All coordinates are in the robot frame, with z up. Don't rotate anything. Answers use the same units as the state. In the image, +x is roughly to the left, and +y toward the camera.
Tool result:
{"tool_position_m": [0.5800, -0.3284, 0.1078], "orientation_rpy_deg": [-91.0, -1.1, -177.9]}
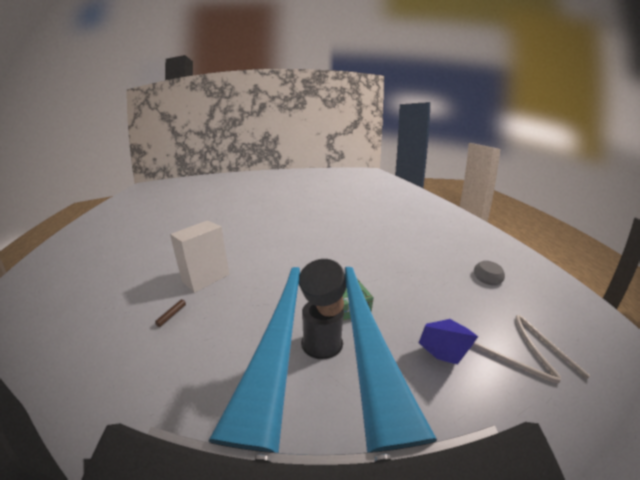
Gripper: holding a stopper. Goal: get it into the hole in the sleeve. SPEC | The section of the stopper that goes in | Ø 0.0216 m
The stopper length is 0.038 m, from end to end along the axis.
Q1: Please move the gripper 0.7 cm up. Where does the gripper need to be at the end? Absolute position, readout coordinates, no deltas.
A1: [0.5800, -0.3284, 0.1148]
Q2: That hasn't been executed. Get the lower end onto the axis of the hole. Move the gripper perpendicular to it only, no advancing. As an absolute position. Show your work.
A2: Now at [0.5800, -0.3284, 0.1078]
Move by [0.0057, -0.0040, 0.0000]
x: 0.5800 + 0.0057 = 0.5857
y: -0.3284 - 0.0040 = -0.3324
z: 0.1078 + 0.0000 = 0.1078
Final answer: [0.5857, -0.3324, 0.1078]
